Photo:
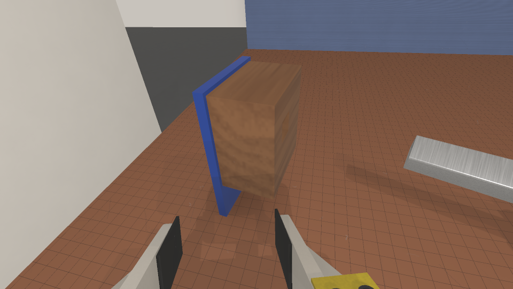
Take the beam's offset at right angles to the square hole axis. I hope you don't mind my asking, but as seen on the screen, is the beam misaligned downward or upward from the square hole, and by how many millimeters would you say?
Downward, 2.3 mm
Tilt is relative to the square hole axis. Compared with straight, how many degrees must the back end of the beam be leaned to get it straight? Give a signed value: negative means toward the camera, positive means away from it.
+11.2°
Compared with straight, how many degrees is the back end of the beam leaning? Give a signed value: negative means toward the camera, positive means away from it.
-11.2°
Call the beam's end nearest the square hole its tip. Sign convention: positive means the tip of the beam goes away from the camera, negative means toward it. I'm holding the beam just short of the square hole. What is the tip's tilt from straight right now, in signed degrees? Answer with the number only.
11.2
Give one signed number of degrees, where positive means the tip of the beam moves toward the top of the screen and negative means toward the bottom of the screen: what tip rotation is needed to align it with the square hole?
-7.4
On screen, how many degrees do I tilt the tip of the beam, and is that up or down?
7.4°, down
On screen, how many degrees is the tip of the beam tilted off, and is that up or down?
7.4°, up
